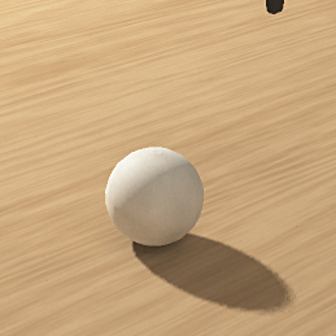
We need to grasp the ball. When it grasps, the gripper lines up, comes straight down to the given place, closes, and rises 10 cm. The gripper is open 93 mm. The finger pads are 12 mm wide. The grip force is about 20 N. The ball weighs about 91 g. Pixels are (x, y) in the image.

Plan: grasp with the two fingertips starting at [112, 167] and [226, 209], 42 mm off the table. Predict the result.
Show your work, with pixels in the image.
Way in: clear.
The fingers overlap it by 24 mm from their tips.
Width at the pads: 63 mm
Once gripped, the pads press on it about 10° from head-on.
Weight: about 91 g
Center of mass: [154, 196], 2 mm horizontally from the middle of where it's gripped
The pads can hold that.
Answer: It's held firmly, and lifts cleanly.
